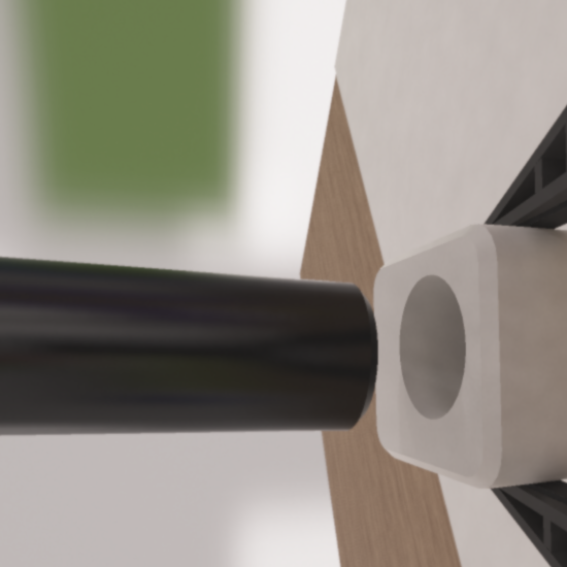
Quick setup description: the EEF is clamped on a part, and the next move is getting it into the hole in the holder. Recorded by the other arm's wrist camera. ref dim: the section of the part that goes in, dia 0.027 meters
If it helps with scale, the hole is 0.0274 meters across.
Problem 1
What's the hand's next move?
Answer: Swing the part's tail end 3° down in the image, pivoting on its leading end. Move the part 2 mm up in the image and 2 mm toward the camera. Then guide it straight in.
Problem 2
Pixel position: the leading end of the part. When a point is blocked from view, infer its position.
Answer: (356, 357)
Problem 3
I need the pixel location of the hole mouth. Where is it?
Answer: (428, 347)
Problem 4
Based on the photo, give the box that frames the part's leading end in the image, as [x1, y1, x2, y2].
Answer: [338, 294, 378, 419]
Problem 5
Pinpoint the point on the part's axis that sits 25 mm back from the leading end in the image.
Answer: (217, 352)
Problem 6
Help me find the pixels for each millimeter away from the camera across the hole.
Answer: 2.4
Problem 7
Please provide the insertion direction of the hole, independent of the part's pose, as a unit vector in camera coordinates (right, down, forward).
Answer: [0.93, -0.02, 0.36]
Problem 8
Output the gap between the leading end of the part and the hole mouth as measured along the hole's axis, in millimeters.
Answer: 14 mm
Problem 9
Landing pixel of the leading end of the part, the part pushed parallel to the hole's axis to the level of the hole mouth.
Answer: (423, 355)
